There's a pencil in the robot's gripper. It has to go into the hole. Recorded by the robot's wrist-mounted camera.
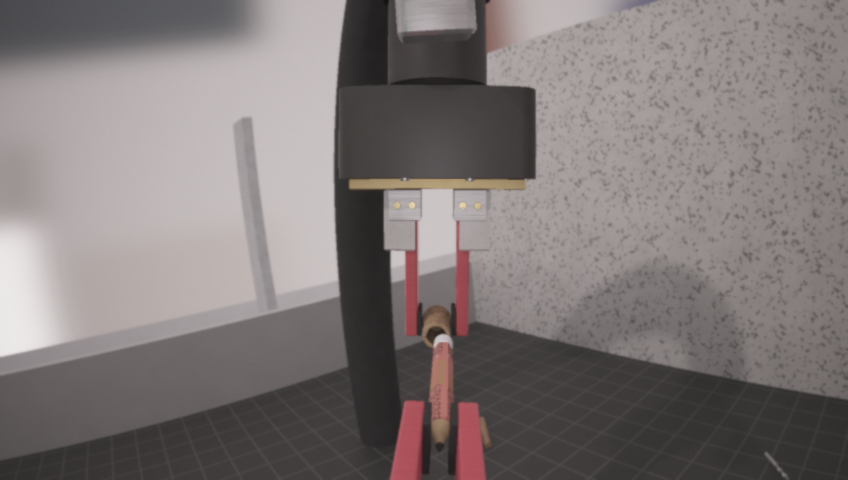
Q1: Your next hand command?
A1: Swing the pencil's rear end 6° toward the top of the picture, pivoting on its leading end. Move the pencil 3.6 mm to the left and 1.4 mm toward the top of the picture. Then slide it straight in.
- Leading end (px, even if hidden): (443, 342)
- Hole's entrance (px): (436, 335)
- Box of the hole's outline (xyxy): [426, 326, 446, 345]
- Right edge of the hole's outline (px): (446, 335)
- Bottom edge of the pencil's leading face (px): (443, 348)
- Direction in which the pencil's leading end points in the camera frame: [0.05, -0.15, 0.99]
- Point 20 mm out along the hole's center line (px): (436, 346)
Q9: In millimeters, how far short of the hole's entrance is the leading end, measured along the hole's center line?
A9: Hard to tell when looking along the axis: roughly 0 to 25 mm. A side view would help.
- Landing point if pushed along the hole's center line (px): (443, 338)
